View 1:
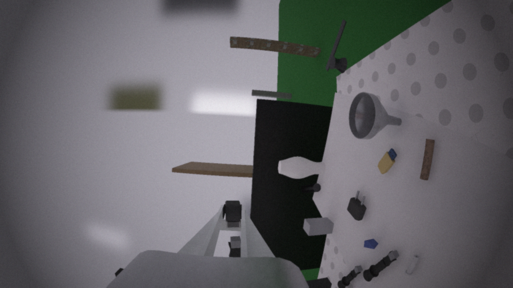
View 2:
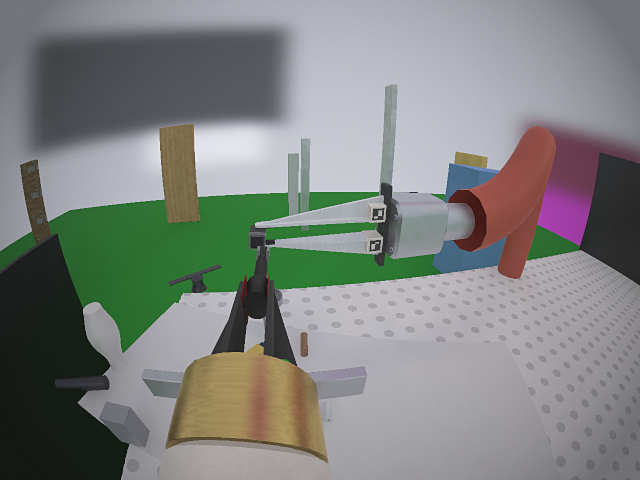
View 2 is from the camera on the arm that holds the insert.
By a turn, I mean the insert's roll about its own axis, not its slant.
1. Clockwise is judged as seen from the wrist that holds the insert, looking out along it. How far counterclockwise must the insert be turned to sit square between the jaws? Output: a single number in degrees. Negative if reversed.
7
